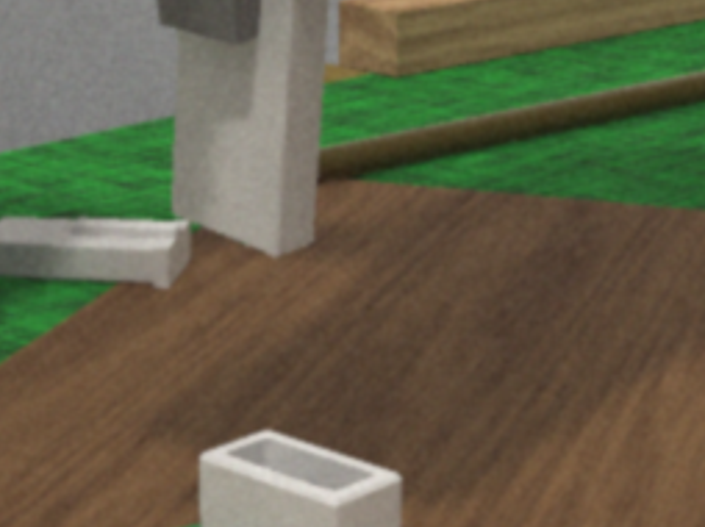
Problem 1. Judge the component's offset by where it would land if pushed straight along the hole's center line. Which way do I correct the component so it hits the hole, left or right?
right

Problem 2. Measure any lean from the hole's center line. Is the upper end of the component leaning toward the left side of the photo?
No

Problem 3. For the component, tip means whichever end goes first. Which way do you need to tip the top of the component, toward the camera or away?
away

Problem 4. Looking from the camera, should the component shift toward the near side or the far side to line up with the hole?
Near side

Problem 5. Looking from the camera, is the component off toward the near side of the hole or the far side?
Far side
